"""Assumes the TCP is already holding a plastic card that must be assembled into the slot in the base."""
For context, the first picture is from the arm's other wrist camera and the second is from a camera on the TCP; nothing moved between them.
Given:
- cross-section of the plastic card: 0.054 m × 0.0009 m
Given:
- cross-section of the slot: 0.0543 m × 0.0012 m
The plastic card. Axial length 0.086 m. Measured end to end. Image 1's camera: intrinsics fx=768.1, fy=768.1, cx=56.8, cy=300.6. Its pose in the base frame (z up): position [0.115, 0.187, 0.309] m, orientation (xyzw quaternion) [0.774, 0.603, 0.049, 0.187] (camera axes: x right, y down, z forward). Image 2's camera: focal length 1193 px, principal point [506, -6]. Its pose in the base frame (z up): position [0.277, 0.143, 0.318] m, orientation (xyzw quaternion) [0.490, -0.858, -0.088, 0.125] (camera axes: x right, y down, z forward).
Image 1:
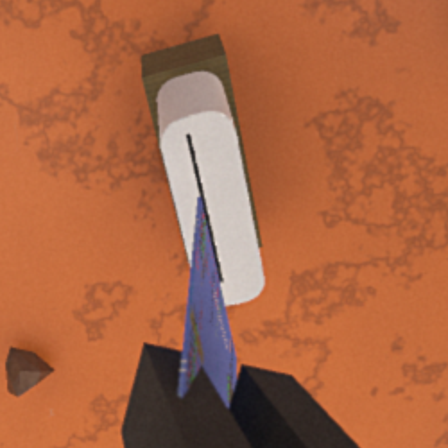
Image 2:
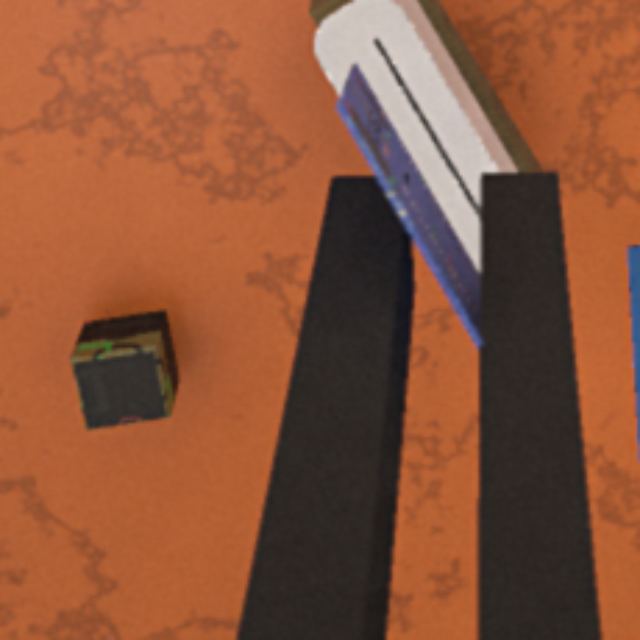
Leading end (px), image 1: [218, 282]
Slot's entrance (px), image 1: [205, 212]
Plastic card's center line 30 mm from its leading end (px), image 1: [215, 353]
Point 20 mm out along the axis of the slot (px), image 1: [211, 243]
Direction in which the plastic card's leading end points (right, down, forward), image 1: [0.19, -0.59, 0.79]
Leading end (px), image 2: [424, 184]
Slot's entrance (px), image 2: [436, 141]
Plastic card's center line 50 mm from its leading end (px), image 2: [437, 237]
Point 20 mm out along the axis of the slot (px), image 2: [431, 160]
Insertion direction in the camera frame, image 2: [-0.01, -0.07, 1.00]
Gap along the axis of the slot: 41.5 mm
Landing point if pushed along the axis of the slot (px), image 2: [435, 142]
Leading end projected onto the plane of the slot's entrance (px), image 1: [206, 212]
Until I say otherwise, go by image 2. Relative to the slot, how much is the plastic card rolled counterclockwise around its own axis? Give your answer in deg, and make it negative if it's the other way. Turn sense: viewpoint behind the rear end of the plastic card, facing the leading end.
0
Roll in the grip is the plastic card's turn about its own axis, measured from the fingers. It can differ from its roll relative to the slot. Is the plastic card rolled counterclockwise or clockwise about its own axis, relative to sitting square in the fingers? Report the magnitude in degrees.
Counterclockwise, 29°
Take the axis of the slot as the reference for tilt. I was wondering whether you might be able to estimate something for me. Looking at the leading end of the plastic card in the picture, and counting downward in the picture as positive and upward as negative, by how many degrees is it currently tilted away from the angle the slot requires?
+4°
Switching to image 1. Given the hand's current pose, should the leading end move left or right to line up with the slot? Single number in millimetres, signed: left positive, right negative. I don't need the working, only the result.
0.2
